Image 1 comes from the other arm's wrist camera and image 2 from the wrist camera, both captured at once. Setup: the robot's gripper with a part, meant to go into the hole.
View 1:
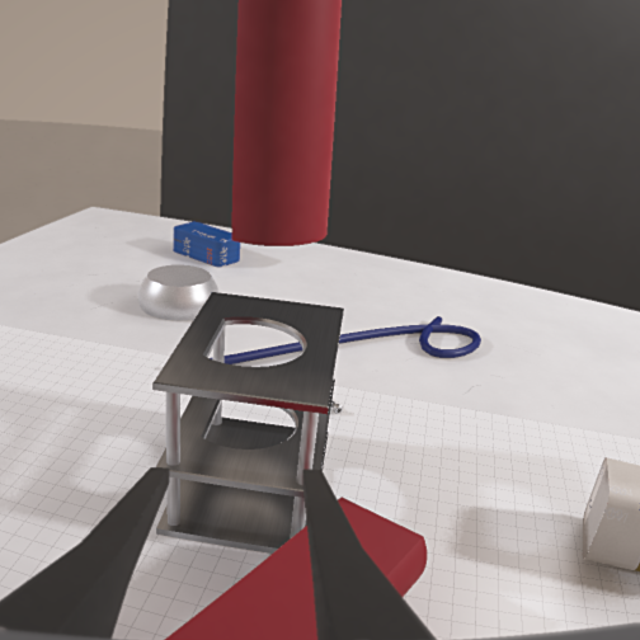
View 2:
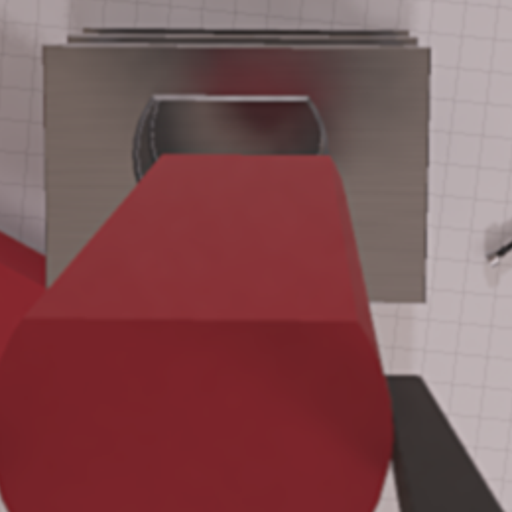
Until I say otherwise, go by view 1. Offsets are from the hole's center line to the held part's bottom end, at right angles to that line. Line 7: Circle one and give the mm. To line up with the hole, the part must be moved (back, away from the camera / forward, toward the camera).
Forward, toward the camera, 4.0 mm

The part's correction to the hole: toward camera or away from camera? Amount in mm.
Toward camera, 4.0 mm.

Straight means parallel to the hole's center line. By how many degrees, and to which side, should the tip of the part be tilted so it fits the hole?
2° to the left

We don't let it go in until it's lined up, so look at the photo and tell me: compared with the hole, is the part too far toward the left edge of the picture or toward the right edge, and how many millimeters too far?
Toward the right edge, 5.7 mm
